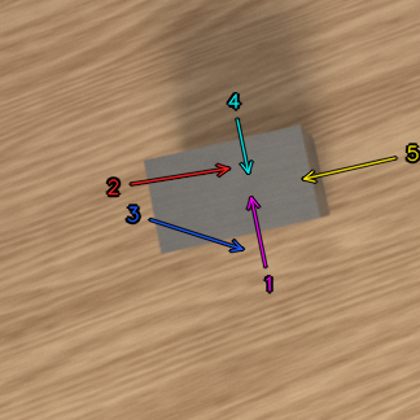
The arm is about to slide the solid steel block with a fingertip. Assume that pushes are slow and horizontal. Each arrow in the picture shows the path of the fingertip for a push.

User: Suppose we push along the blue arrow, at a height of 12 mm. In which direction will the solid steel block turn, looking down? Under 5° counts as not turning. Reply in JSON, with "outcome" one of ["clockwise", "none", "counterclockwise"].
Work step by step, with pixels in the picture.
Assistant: The push goes from (150, 219) to (242, 249).
In the picture, it goes mostly right.
The center of mass is at (245, 190). Projected to the push's height, it's at (252, 190).
The push's line passes below the center of mass.
Pushing right, below the center of mass, turns it counterclockwise.
Answer: {"outcome": "counterclockwise"}
